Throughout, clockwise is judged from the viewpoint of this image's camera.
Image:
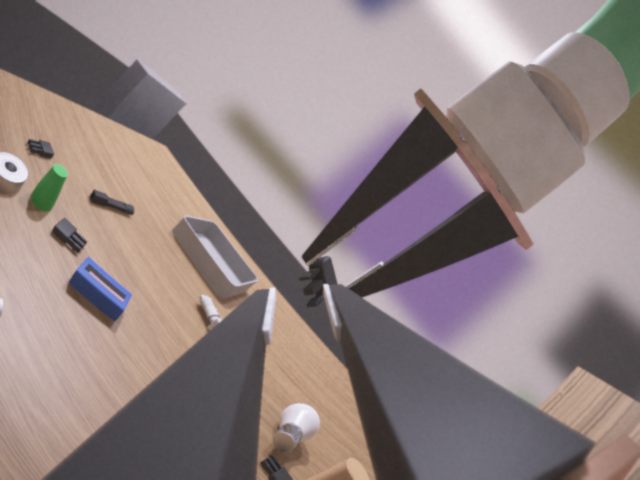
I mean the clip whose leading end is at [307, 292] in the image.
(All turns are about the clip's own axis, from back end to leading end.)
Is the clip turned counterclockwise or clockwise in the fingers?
Clockwise
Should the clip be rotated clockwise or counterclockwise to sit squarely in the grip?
Counterclockwise
